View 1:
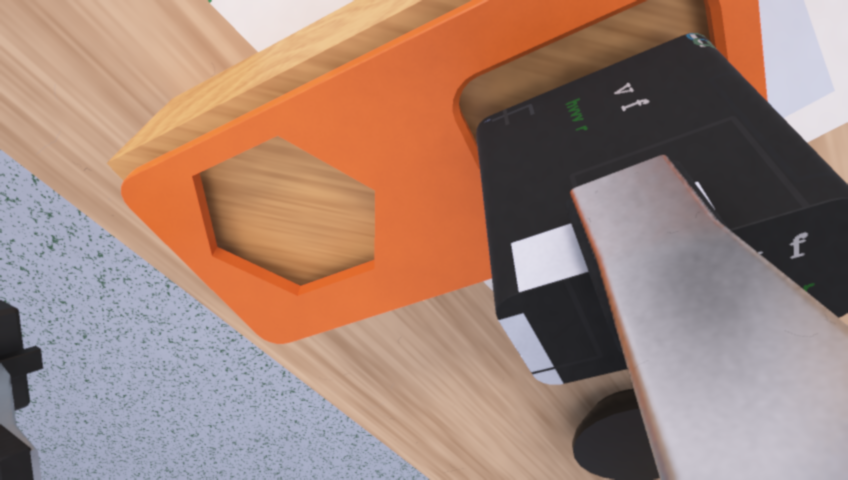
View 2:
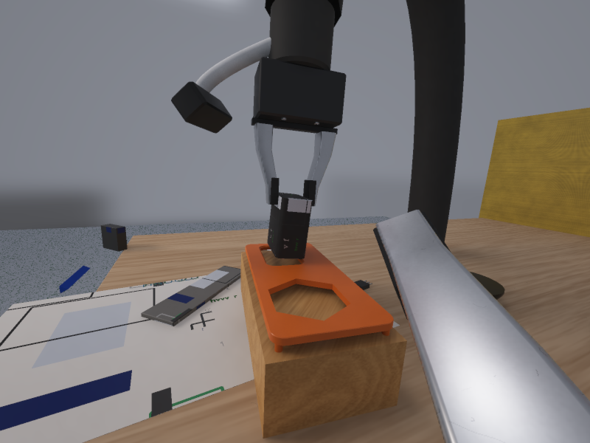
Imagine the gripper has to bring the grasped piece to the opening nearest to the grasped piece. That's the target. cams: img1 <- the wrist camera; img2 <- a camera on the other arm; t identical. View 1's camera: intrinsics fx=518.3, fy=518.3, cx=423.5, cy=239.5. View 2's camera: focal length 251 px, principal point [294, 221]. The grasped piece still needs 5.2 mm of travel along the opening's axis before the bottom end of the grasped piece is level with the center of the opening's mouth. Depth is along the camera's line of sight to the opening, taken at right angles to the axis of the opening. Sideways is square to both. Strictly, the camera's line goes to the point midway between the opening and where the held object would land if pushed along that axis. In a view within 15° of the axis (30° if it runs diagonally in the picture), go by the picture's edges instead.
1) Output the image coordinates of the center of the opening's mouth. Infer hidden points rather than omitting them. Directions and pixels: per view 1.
[588, 104]
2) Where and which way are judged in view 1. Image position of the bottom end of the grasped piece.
[595, 128]
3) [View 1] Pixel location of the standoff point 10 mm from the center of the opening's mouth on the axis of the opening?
[596, 121]
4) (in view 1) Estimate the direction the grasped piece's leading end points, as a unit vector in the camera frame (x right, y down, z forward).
[0.02, -0.68, 0.73]
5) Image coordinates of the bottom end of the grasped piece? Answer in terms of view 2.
[284, 249]
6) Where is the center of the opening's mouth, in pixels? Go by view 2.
[280, 254]
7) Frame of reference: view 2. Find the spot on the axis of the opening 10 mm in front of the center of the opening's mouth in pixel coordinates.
[280, 245]
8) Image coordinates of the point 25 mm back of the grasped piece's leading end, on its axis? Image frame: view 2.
[287, 228]
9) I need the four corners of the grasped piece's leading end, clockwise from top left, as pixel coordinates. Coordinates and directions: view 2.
[266, 241], [291, 242], [305, 259], [276, 258]
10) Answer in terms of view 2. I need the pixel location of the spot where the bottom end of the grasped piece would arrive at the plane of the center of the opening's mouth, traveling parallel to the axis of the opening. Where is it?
[284, 254]
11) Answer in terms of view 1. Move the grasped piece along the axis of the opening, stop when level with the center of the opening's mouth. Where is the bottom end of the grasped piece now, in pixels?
[591, 120]
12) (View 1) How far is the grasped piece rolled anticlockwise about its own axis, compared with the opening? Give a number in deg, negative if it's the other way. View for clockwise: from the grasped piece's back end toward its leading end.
0
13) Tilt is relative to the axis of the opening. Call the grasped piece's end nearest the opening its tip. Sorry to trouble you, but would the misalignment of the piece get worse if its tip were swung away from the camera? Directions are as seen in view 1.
No
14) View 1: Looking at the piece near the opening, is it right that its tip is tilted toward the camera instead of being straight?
Yes
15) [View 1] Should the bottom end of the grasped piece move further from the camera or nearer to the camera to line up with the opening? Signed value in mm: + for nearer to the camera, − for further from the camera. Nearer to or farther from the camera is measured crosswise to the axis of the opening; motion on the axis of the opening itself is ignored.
4.7
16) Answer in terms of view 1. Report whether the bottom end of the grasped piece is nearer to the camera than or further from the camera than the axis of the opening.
further
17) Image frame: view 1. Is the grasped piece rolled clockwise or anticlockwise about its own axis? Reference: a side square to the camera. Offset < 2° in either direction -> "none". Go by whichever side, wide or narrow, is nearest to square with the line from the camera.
clockwise
